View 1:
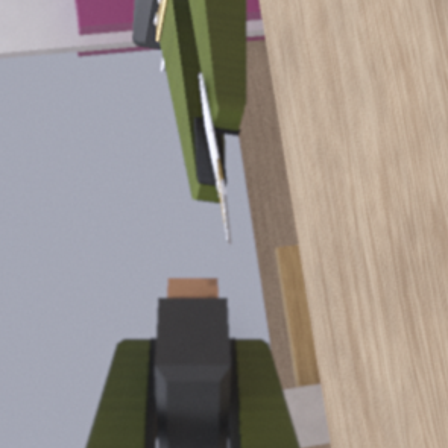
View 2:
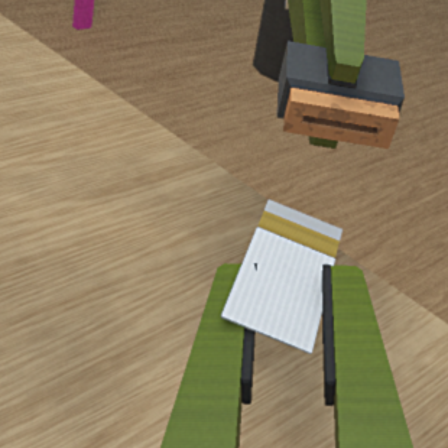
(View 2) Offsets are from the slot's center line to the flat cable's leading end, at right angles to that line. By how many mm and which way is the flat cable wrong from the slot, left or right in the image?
8.4 mm left
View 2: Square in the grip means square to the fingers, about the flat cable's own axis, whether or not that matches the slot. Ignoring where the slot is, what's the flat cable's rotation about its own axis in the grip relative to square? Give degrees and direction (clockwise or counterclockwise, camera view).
18° clockwise
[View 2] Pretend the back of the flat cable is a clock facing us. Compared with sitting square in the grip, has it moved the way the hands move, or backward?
It has moved the way the hands move, 18°.
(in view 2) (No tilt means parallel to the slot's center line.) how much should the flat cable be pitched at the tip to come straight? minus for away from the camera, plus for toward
+10°
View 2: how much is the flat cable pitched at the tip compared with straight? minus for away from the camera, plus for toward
-10°
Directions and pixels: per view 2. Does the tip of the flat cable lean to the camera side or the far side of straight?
It leans to the far side, by 10°.
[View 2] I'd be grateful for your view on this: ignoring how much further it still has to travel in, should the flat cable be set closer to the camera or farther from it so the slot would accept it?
closer
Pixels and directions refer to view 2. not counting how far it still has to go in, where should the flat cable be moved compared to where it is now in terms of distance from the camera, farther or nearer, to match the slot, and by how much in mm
nearer, 5.3 mm
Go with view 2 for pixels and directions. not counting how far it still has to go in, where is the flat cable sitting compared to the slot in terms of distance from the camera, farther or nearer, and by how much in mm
farther, 5.3 mm
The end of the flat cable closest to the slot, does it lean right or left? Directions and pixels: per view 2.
It leans right.
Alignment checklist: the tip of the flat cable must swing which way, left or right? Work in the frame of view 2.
left
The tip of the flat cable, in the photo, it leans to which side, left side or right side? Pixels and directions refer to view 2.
right
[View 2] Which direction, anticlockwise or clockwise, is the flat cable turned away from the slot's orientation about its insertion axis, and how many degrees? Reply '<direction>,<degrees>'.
clockwise,6
